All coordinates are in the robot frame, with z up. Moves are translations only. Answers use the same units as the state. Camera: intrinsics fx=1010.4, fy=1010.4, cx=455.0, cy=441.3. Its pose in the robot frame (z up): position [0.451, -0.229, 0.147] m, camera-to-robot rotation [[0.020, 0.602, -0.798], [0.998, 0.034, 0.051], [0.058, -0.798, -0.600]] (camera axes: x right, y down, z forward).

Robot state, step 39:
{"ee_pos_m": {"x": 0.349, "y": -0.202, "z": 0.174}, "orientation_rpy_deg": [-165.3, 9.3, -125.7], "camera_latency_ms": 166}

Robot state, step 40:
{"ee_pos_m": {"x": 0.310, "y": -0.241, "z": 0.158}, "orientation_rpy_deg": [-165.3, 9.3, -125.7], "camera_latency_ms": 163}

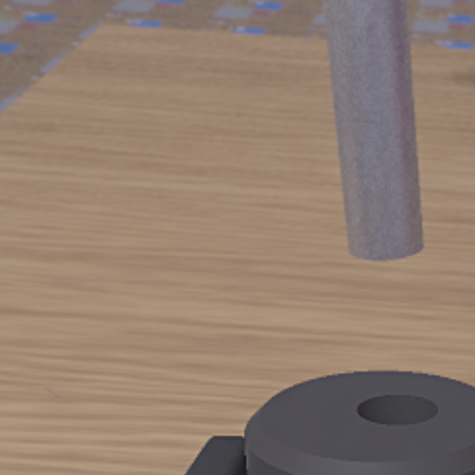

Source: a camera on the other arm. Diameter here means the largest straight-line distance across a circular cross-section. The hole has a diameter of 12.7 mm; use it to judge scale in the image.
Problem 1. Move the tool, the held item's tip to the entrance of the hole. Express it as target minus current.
{"x": 0.002, "y": 0.002, "z": -0.026}

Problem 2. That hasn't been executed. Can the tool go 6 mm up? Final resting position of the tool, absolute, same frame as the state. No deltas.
{"x": 0.310, "y": -0.241, "z": 0.164}
